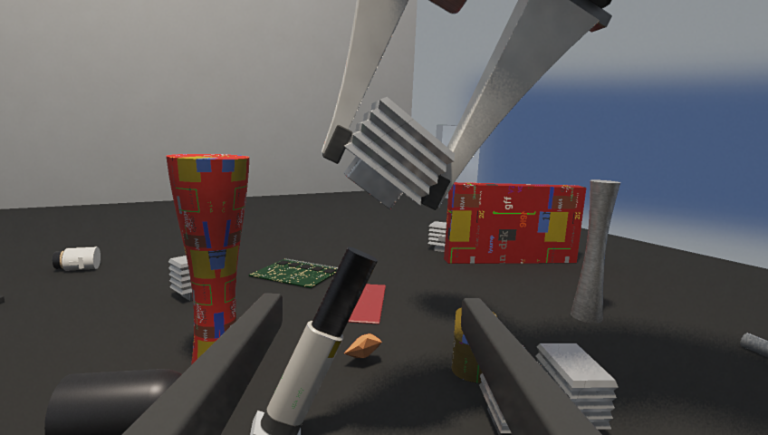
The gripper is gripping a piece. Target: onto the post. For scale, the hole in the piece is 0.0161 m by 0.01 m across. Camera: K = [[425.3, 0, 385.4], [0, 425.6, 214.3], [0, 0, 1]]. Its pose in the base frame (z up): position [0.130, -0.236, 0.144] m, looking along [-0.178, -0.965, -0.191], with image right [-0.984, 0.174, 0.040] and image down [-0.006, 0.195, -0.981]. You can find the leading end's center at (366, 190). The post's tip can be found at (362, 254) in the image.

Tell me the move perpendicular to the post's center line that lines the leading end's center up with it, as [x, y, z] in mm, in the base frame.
[-11.3, -7.3, -5.0]
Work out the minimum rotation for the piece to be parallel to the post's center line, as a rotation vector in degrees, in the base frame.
[0, 12, 0]
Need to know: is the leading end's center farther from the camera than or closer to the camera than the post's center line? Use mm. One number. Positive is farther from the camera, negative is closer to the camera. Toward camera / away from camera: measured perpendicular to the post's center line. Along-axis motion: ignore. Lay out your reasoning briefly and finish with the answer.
Leading end at (366, 190), post at (362, 254)
Gap along the axis ≈ 27.0 mm
Pushed straight on, it lands at (339, 248)
Its miss has a component of 4.8 px closer to the camera
Scale that way ≈ 0.49 px/mm
Offset = 4.8 / 0.49 = 9.8 mm
So: -9.8
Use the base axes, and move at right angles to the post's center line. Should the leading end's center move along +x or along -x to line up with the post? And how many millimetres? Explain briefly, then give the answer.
Move right ≈ 10.5 mm, along [-0.90, 0.21, -0.39]
Move farther from the camera ≈ 9.7 mm, along [-0.19, -0.98, -0.08]
x: 10.5 × -0.9 + 9.7 × -0.19 = -11.3 mm
So: -x, 11.3 mm
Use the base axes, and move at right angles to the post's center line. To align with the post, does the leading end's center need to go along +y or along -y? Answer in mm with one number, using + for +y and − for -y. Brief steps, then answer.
Move right ≈ 10.5 mm, along [-0.90, 0.21, -0.39]
Move farther from the camera ≈ 9.7 mm, along [-0.19, -0.98, -0.08]
y: 10.5 × 0.21 + 9.7 × -0.98 = -7.3 mm
So: -7.3
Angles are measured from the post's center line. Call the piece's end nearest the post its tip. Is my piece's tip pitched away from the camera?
No.
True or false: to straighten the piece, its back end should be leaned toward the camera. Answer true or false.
true
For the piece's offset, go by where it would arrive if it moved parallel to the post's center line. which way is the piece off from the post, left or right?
left
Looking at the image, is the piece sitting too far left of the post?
Yes
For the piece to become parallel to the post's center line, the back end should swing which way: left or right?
Left
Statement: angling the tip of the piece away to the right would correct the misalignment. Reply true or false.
true
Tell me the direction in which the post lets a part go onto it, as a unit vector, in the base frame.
[0.40, 0.00, -0.91]
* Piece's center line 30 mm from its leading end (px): (409, 133)
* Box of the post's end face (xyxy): [347, 246, 377, 261]
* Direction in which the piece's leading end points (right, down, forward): [-0.61, 0.79, 0.05]
